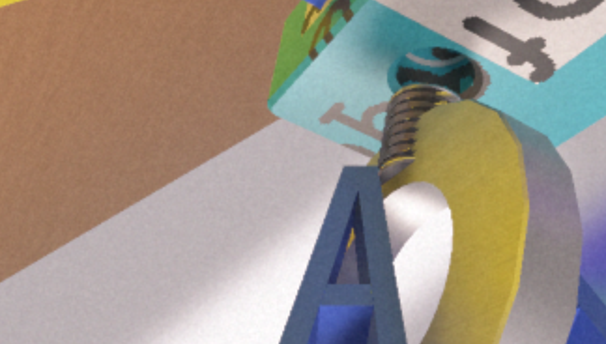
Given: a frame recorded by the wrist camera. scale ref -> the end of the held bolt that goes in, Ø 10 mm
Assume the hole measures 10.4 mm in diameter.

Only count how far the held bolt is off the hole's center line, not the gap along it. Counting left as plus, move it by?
-0.8 mm
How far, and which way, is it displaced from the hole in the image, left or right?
0.8 mm left
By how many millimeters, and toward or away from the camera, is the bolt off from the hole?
1.8 mm toward the camera.
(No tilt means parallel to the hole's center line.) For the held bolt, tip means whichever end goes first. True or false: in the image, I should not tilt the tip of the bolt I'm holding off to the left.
False
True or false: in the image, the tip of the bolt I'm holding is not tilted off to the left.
True
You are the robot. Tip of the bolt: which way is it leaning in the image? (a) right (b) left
a
